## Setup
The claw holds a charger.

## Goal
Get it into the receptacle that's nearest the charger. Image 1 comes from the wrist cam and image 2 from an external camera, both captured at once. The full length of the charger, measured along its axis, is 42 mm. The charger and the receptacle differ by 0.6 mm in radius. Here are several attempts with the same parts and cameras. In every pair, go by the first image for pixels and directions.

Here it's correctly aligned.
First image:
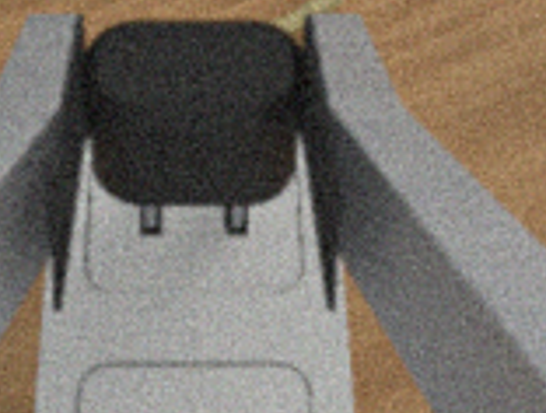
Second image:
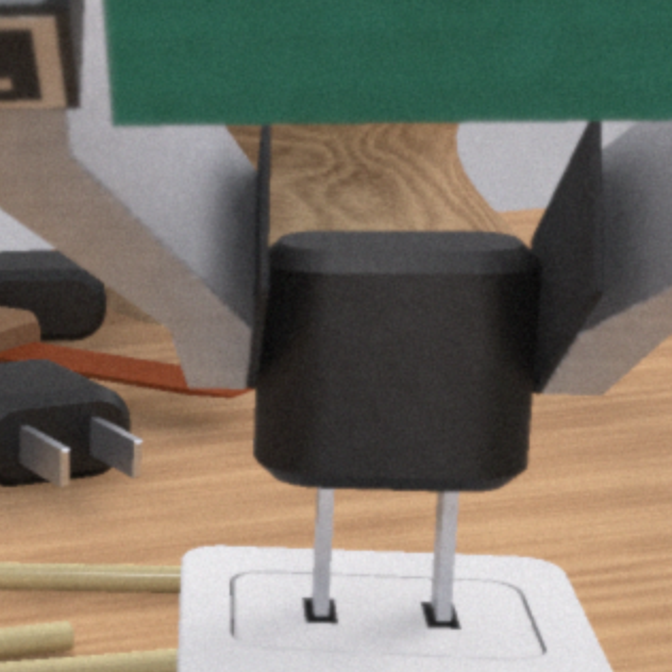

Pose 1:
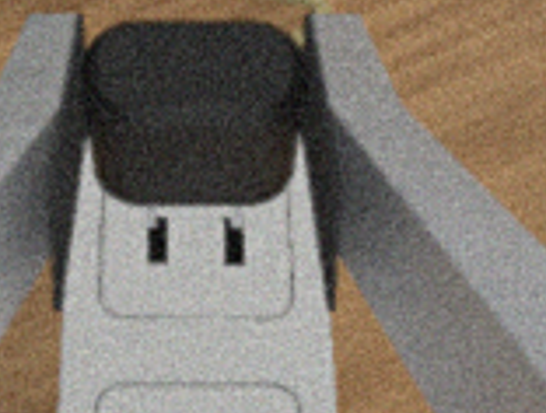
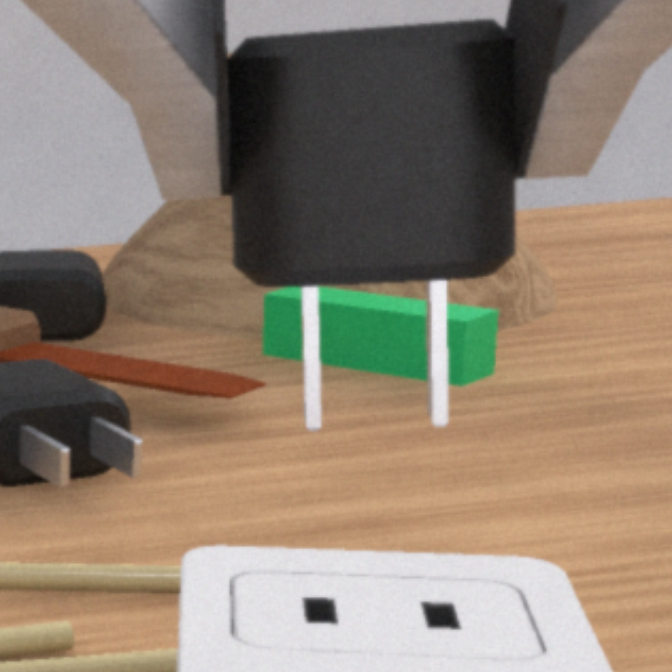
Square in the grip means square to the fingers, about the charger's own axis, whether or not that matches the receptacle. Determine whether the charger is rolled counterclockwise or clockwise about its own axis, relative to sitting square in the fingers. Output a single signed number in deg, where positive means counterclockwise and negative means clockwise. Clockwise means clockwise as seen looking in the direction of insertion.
0
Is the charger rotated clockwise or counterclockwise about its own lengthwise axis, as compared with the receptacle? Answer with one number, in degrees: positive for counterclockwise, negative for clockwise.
-1
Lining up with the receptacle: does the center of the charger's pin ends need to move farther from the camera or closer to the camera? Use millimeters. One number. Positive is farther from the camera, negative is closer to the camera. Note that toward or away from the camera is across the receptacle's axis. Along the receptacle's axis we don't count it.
3.0
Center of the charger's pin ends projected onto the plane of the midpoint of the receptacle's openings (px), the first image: (185, 256)

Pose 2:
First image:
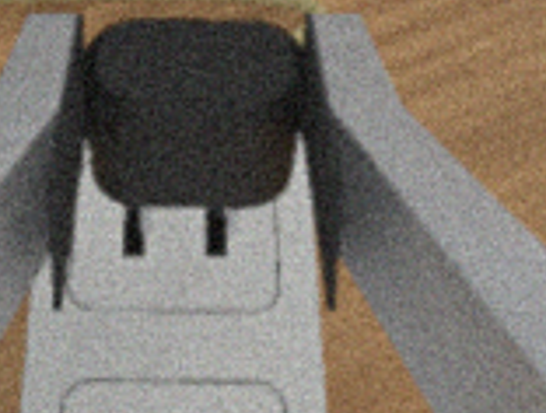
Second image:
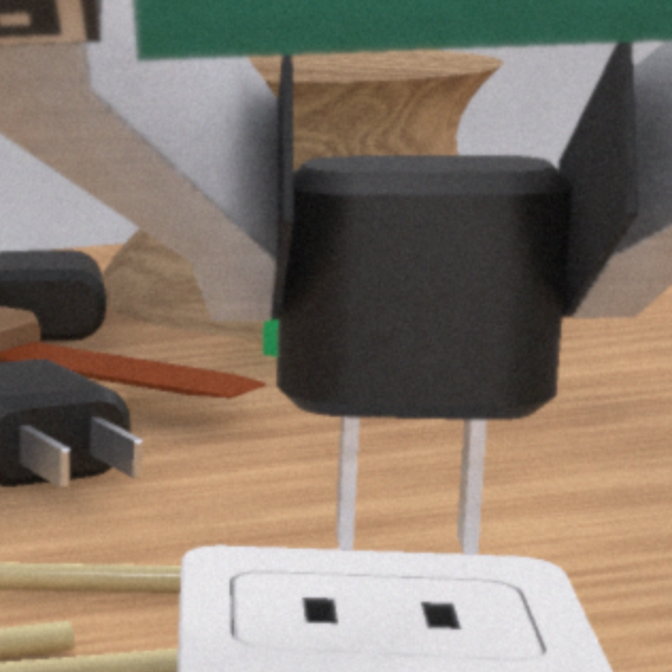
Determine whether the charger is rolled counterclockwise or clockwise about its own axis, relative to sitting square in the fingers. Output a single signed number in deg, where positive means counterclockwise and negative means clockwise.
0
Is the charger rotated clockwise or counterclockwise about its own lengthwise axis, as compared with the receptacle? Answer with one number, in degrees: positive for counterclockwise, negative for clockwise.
0
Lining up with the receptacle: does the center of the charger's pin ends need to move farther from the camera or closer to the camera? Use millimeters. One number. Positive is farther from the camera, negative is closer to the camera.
1.3
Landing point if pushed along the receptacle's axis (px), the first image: (188, 240)

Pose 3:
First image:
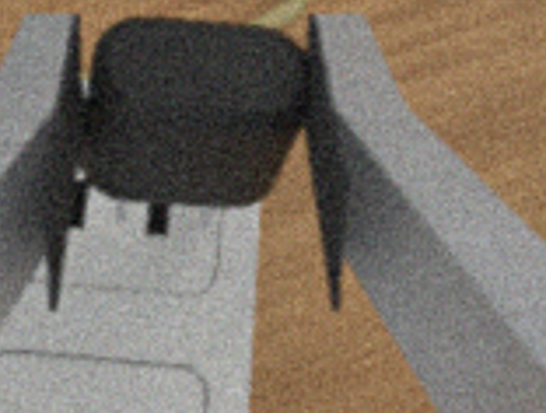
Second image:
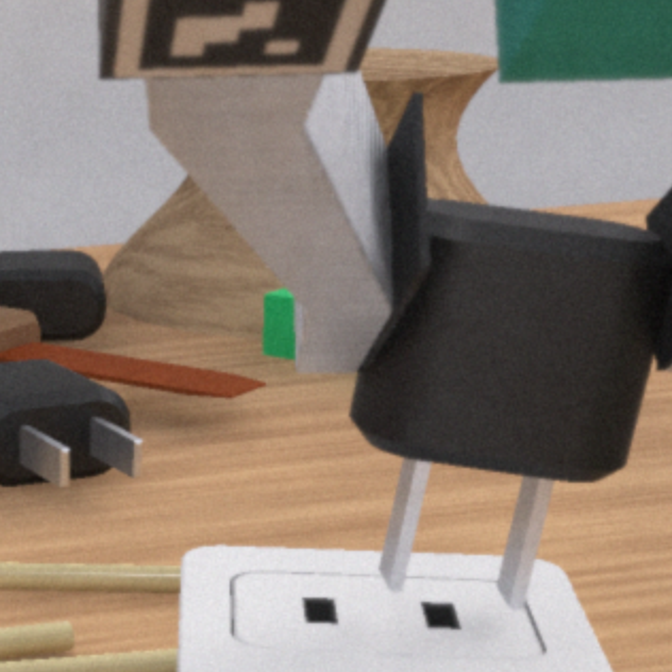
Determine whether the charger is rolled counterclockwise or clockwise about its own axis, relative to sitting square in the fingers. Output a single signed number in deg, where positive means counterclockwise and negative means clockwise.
0
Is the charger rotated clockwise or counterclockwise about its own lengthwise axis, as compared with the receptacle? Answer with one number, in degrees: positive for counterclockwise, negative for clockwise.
5
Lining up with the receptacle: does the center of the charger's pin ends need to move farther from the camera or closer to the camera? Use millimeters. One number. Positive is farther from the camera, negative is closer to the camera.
1.8
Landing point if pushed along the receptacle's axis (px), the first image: (162, 213)

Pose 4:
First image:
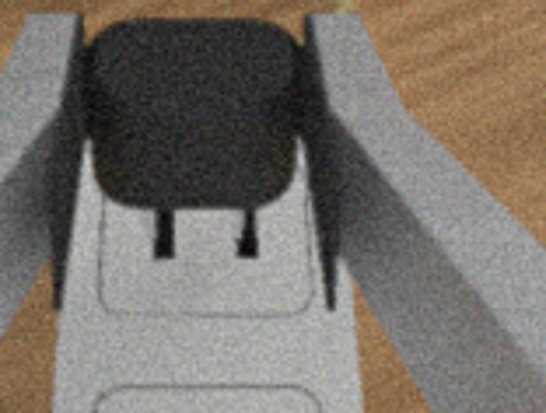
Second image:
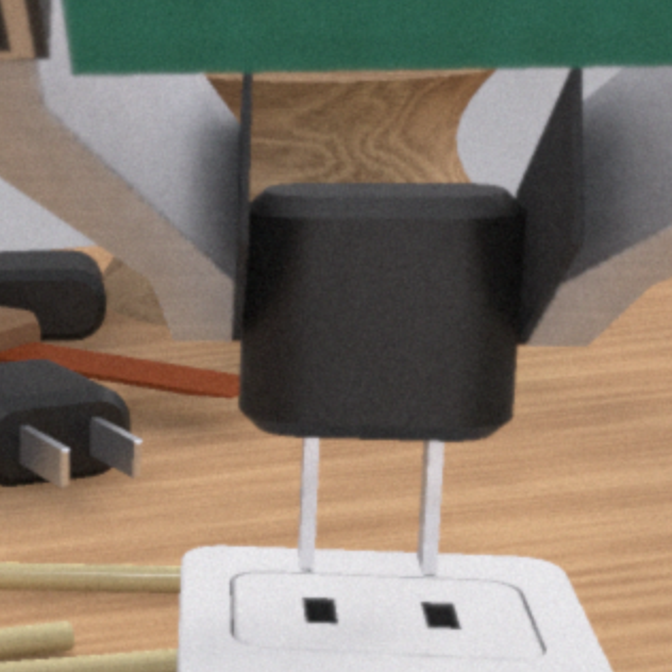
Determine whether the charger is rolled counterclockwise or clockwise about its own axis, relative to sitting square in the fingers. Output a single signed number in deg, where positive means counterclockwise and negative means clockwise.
0
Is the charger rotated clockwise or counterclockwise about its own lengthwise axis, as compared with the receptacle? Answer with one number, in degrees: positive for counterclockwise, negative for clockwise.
0
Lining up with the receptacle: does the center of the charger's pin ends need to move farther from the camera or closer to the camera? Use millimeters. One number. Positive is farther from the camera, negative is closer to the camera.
0.1
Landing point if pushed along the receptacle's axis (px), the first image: (193, 234)

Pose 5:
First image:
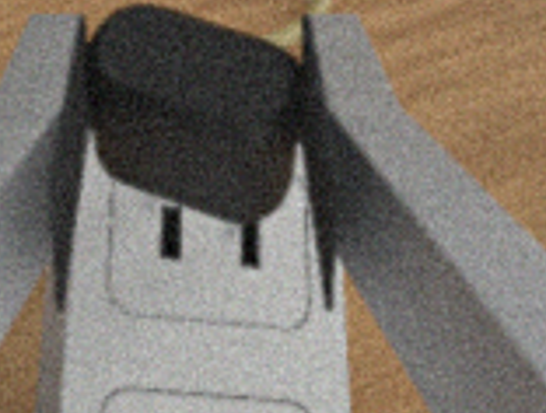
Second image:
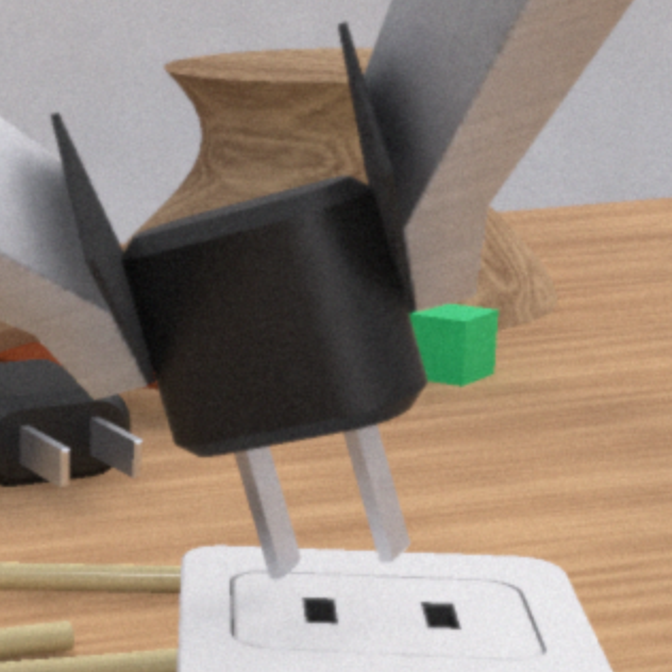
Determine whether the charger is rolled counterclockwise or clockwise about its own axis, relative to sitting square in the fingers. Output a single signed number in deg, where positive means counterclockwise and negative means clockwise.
-21
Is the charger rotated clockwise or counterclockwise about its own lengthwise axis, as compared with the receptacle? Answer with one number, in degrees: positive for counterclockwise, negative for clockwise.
-21
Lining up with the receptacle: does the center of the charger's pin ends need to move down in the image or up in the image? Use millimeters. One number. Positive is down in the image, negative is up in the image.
2.5
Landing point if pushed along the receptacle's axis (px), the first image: (184, 218)
